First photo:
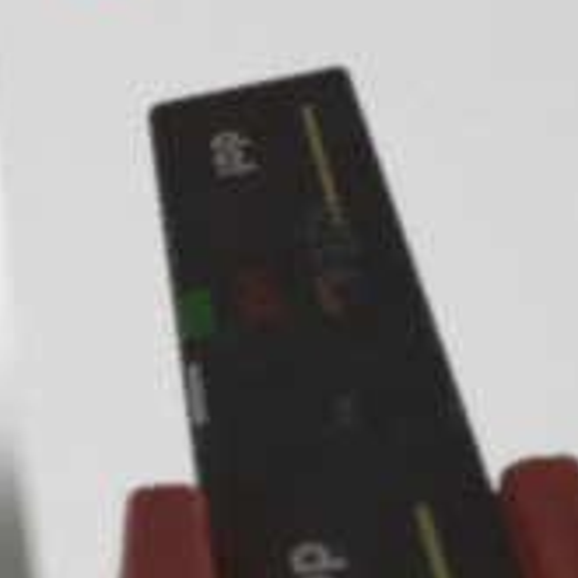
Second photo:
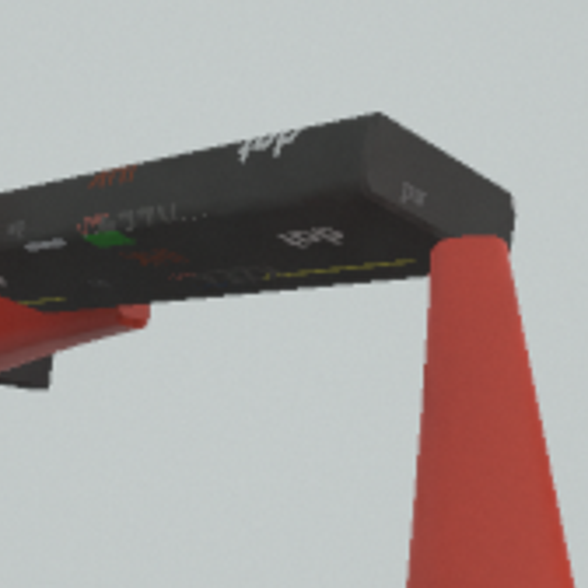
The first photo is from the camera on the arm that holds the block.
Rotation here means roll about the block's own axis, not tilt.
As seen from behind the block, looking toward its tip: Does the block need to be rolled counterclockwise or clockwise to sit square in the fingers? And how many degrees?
clockwise, 7 degrees
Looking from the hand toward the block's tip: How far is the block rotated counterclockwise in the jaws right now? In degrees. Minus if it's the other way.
7
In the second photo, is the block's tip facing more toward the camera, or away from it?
toward
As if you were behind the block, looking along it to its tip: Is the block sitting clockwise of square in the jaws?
no
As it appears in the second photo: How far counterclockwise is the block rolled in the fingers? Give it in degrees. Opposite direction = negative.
-7
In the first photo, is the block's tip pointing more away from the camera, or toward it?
away
